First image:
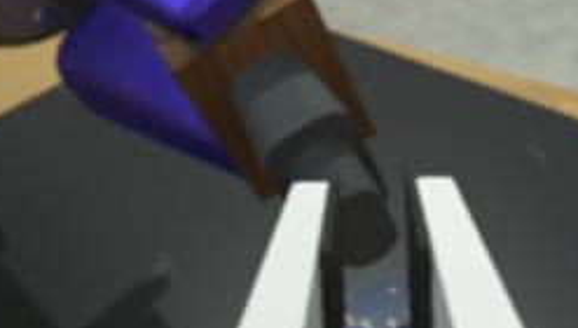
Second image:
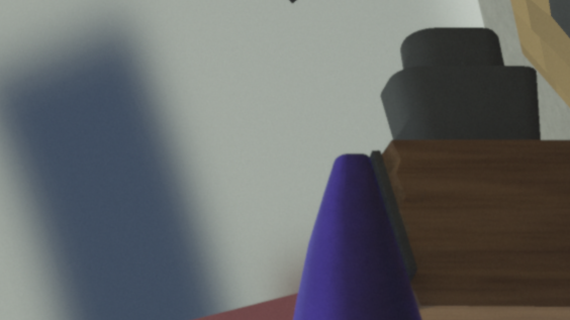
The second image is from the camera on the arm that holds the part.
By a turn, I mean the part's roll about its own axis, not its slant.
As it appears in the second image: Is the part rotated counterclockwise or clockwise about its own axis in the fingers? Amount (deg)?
Counterclockwise, 2 degrees

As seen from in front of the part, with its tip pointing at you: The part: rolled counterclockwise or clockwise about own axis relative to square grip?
Clockwise

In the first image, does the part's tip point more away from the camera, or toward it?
Toward

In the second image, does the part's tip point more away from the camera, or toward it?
Away
